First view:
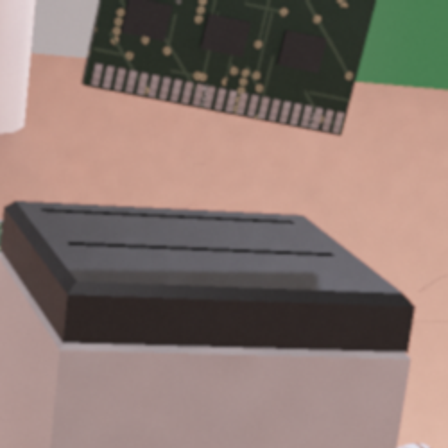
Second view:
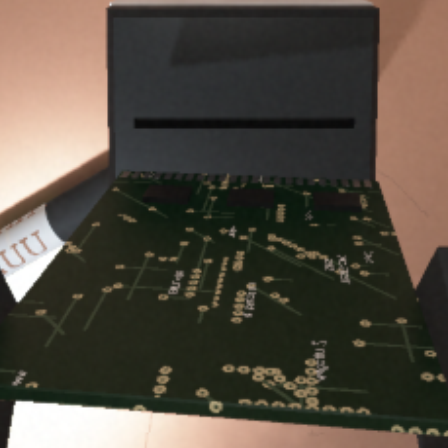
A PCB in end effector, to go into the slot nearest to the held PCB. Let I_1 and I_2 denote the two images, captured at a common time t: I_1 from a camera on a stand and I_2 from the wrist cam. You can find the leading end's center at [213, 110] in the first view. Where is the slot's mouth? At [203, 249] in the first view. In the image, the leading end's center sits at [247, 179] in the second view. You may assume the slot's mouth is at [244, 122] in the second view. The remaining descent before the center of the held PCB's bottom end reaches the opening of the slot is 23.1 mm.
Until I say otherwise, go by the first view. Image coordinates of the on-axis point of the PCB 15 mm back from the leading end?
[234, 23]
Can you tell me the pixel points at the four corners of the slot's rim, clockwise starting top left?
[66, 241], [331, 253], [335, 256], [69, 245]
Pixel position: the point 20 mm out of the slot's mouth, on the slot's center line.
[217, 134]
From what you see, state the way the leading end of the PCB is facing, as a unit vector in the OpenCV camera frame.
[-0.23, 0.93, 0.29]
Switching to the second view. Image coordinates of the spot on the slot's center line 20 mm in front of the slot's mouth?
[248, 149]
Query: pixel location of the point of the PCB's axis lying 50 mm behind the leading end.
[215, 322]
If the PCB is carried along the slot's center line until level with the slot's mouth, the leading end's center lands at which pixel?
[242, 144]
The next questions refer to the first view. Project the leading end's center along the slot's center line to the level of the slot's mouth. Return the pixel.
[198, 242]
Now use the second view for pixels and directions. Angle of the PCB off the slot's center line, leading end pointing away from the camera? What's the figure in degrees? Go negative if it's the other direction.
+1
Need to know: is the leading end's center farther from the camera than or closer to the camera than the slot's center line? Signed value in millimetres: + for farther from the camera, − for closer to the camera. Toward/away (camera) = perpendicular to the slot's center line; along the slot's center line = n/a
+5
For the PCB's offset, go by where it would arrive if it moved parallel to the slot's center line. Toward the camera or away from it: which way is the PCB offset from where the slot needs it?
Away
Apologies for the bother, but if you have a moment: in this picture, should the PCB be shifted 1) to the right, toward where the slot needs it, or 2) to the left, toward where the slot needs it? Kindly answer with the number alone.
1
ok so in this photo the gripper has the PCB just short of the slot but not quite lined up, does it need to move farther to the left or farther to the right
farther to the right
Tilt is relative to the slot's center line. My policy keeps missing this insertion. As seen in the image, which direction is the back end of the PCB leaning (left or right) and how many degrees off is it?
Left, 7 degrees
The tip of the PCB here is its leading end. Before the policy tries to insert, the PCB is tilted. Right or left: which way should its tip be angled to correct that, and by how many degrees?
Left, 7 degrees
